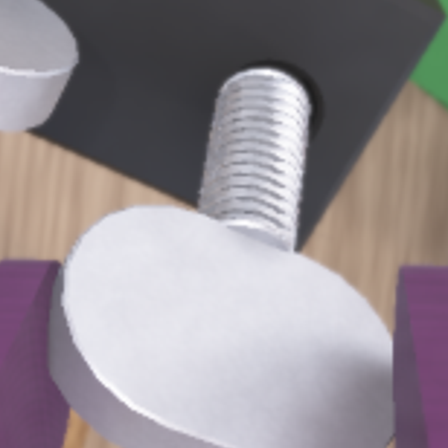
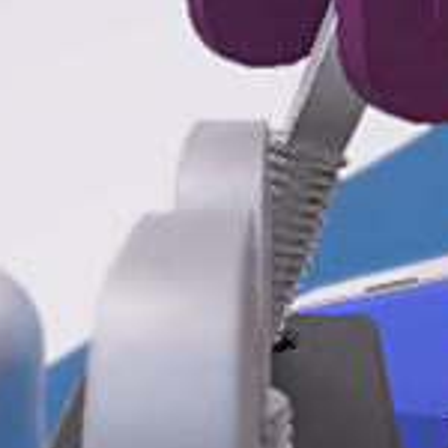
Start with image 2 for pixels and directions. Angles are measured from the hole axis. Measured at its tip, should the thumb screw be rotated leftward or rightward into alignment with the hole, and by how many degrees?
Rightward, 21.1°
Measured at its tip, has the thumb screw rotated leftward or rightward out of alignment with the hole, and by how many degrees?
Leftward, 21.1°
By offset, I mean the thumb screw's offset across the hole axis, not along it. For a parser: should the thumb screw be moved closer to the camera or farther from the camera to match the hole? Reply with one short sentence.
It should be moved farther from the camera.
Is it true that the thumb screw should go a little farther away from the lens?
Yes
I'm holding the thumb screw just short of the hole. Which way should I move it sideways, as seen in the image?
Right.
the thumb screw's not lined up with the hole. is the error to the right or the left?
to the left
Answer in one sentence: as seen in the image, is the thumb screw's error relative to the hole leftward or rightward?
Its error is leftward.
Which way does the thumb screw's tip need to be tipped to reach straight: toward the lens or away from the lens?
Away from the lens, by 2.2°.
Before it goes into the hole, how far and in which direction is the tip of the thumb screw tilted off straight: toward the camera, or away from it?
2.2° toward the camera
